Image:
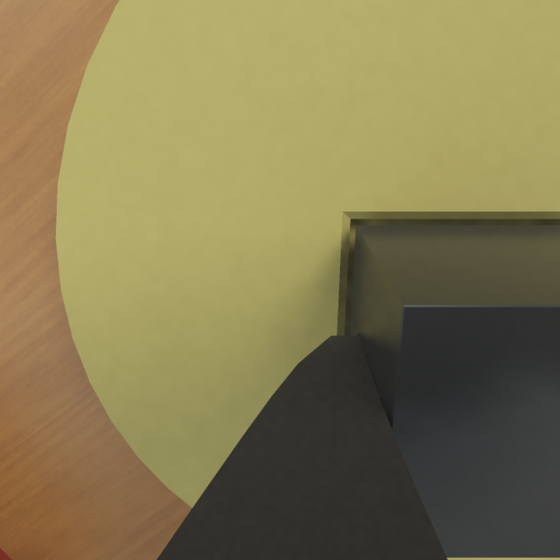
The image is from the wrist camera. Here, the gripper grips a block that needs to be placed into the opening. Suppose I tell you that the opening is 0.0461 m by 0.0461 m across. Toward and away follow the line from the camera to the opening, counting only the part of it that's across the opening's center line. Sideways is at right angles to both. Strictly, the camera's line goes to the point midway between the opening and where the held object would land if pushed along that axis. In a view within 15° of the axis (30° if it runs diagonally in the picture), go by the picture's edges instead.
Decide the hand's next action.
It's lined up and straight, so push it straight in.
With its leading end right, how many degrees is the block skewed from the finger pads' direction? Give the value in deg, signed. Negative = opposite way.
0
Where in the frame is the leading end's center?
(449, 321)
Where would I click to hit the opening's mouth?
(448, 320)
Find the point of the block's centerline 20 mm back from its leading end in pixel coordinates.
(484, 367)
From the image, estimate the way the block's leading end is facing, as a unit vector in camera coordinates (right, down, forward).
[0.00, -0.36, 0.93]
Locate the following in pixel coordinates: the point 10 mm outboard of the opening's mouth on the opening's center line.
(464, 341)
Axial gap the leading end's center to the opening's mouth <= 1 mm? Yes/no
yes
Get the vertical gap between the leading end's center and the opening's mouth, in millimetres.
0.2
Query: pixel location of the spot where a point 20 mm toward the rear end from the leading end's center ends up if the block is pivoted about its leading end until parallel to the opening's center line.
(484, 367)
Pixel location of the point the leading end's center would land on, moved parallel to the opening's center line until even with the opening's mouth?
(449, 321)
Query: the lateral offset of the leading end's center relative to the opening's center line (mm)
0.2
